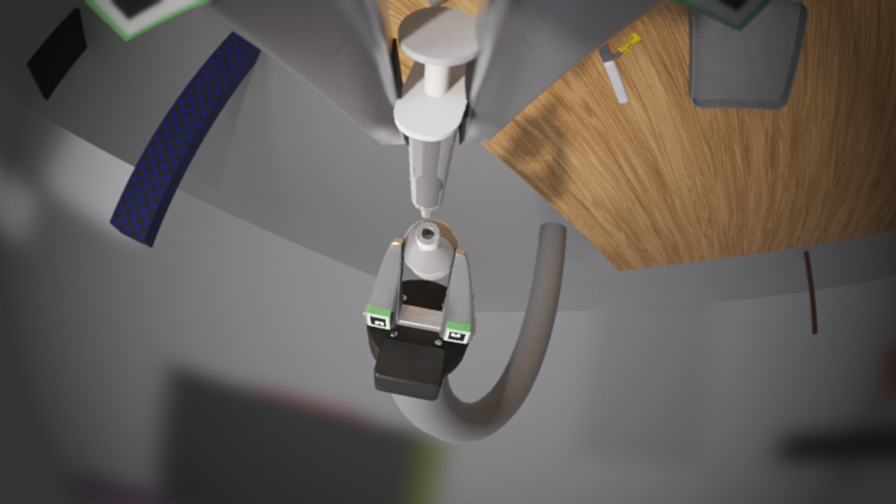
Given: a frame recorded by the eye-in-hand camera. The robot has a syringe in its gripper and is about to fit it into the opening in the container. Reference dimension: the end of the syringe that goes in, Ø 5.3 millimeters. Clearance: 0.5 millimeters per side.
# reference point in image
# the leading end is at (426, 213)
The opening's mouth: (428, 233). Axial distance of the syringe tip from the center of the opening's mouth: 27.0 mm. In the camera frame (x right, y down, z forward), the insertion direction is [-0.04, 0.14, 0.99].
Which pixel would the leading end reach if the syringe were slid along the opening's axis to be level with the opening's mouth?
(428, 227)

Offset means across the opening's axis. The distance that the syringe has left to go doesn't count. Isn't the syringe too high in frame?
Yes

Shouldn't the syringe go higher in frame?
No

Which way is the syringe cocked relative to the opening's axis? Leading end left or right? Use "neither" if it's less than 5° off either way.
neither

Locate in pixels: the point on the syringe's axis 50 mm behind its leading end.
(430, 155)

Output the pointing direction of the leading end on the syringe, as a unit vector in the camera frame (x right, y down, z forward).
[-0.09, 0.20, 0.98]

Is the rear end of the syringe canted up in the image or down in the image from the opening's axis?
Up

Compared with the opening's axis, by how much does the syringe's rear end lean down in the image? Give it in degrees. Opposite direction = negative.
-4

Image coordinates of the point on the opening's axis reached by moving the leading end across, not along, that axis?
(426, 220)

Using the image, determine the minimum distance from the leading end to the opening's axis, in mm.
3.1 mm
